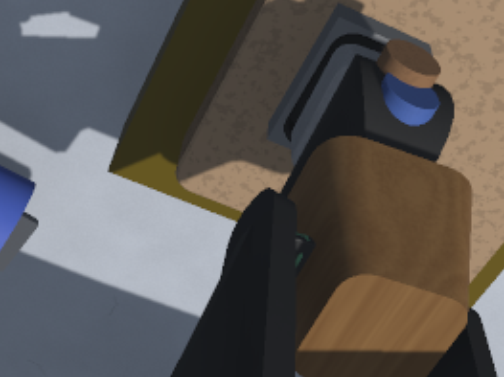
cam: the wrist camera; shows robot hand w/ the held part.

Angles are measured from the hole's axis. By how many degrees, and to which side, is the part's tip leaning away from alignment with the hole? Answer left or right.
2.0 degrees, left
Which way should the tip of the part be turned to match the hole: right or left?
Right
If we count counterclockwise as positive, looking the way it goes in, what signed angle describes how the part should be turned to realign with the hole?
-2.8°
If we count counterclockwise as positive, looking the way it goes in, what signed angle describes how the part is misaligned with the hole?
2.8°
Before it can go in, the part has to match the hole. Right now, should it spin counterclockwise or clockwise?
clockwise
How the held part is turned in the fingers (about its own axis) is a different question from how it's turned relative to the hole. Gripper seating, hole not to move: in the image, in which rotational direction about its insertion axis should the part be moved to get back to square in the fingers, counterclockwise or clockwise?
Clockwise
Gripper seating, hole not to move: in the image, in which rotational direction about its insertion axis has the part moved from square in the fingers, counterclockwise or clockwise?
Counterclockwise
